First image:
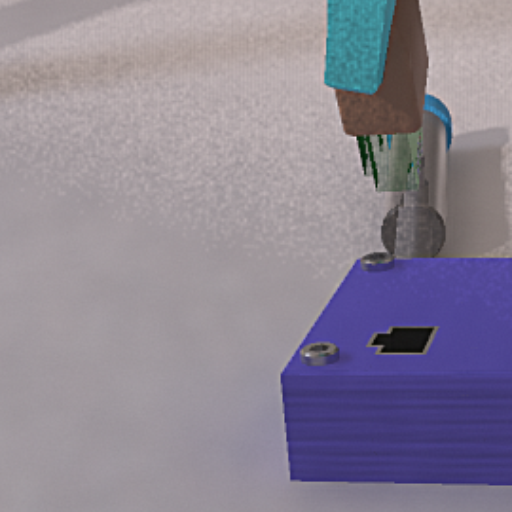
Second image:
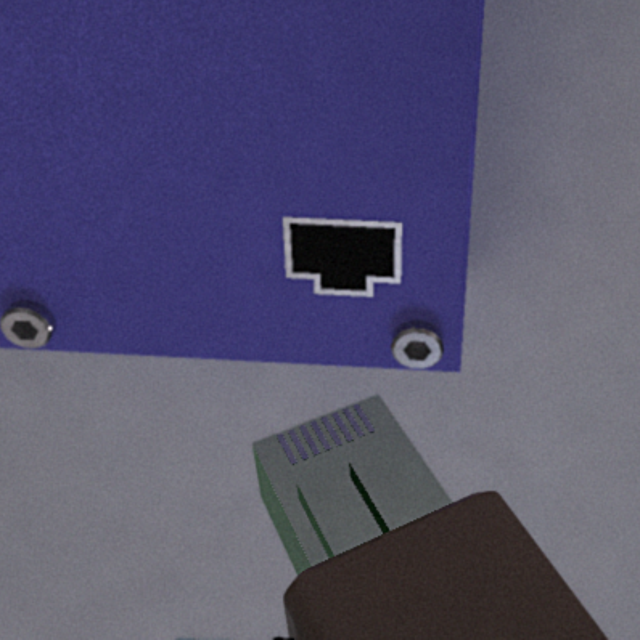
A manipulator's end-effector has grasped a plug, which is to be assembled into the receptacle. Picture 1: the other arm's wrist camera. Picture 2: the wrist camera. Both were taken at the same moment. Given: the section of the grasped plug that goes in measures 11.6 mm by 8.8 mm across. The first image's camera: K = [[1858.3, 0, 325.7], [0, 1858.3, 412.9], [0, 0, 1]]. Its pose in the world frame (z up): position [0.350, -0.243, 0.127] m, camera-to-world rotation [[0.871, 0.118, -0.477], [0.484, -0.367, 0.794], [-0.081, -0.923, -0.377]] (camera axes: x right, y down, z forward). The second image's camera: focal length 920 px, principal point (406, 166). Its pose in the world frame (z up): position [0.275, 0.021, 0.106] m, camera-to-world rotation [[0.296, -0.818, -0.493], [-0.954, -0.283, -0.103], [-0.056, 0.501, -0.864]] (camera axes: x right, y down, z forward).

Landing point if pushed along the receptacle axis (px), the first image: (412, 343)
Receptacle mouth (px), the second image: (342, 250)

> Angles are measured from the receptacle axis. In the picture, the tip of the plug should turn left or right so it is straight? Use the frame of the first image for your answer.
left

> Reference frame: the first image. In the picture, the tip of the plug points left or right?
right

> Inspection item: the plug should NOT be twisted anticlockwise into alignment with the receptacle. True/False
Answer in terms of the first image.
True

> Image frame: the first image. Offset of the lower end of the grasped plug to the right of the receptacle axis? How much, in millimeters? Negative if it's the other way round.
0.8

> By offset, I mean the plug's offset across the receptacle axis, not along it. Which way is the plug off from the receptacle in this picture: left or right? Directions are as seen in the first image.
right

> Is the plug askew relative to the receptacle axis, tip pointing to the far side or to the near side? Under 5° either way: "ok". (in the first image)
Far side

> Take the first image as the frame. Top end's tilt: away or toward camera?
toward
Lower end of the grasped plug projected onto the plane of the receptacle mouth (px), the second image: (355, 243)

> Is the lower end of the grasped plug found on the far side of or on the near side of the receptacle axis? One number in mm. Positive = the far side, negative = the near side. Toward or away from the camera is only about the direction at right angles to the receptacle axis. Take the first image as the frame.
-1.6
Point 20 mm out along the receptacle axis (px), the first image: (399, 225)
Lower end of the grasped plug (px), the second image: (318, 443)
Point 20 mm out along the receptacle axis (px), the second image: (319, 369)
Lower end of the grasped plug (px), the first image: (400, 165)
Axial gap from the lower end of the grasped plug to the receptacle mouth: 30.3 mm
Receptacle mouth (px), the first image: (407, 340)
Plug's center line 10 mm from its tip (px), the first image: (391, 120)
